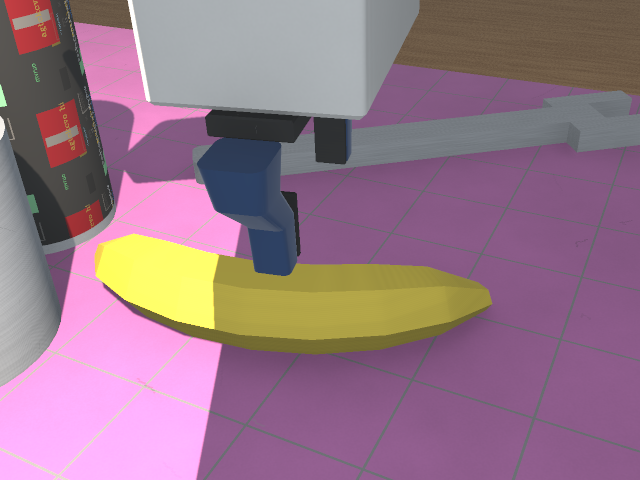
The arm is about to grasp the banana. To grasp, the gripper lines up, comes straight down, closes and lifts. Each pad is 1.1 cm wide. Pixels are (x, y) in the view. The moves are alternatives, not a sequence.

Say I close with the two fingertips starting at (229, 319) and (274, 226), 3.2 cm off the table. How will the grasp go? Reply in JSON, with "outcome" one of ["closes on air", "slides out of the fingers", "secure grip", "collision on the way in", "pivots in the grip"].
{"outcome": "closes on air"}

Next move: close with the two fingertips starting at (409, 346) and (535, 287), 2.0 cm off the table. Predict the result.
The fingers miss it, and close on air.

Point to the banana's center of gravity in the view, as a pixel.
(261, 294)
